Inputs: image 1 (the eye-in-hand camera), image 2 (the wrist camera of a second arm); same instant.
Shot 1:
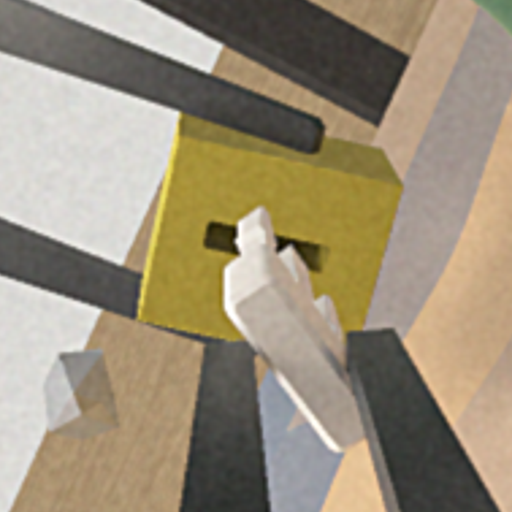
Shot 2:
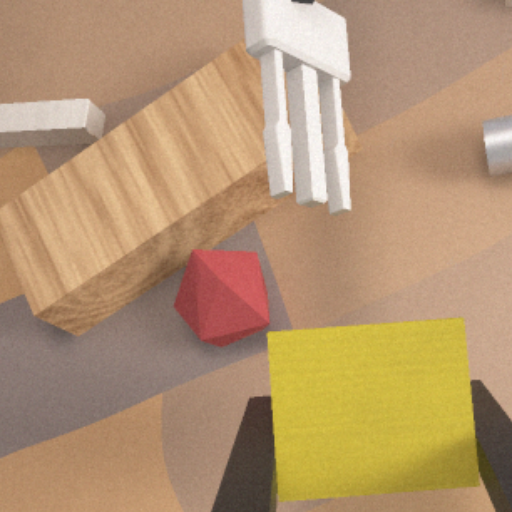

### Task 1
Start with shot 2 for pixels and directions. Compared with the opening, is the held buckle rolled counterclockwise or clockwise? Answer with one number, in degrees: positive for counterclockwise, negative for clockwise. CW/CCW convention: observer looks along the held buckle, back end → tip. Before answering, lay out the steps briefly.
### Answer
Across its tip, its midline runs from (304, 207) to (320, 200)
Matched to the opening, that would run from (301, 204) to (323, 203)
So it's rolled about 41° clockwise
Final answer: -41

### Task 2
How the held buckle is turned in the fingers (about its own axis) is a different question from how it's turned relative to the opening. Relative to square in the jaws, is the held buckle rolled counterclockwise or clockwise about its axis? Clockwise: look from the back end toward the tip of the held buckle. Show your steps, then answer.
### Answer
Across its tip, its midline runs from (304, 207) to (320, 200)
Square in the fingers, that would run from (309, 207) to (315, 200)
So it's rolled about 31° counterclockwise
Final answer: Counterclockwise
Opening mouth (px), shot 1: (266, 247)
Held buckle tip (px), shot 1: (286, 264)
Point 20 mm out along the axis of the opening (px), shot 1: (272, 283)
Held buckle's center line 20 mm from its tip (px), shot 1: (293, 306)
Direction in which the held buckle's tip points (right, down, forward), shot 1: [-0.01, -0.35, 0.94]
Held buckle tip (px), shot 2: (312, 203)
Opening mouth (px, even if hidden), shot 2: (355, 344)
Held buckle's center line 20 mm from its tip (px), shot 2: (304, 109)
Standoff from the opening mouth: 29.5 mm
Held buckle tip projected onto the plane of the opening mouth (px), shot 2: (323, 347)
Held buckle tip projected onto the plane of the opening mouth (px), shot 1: (276, 212)
